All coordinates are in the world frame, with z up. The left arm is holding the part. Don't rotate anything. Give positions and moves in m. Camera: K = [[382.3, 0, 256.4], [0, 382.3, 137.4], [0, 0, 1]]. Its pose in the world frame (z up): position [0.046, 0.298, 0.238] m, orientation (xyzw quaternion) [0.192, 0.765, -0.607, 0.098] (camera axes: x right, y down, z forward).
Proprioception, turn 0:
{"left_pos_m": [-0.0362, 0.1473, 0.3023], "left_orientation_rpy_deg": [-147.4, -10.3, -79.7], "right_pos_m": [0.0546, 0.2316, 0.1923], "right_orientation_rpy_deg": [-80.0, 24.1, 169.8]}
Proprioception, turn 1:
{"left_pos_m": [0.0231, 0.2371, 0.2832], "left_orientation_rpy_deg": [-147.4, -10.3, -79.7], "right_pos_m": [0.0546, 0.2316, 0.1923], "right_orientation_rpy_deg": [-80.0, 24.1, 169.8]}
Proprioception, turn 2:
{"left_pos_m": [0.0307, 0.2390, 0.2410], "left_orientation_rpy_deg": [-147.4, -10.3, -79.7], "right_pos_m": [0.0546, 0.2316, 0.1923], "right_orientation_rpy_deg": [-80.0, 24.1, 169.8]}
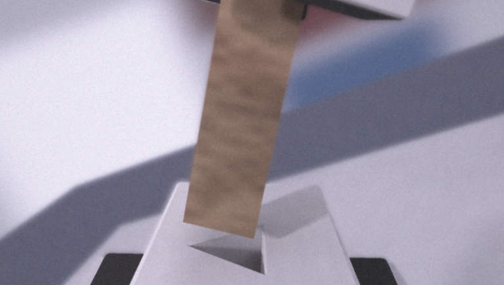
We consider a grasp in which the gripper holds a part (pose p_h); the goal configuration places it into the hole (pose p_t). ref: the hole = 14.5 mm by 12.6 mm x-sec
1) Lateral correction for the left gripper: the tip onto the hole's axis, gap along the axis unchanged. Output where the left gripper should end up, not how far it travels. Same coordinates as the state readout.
[0.0285, 0.2415, 0.2398]
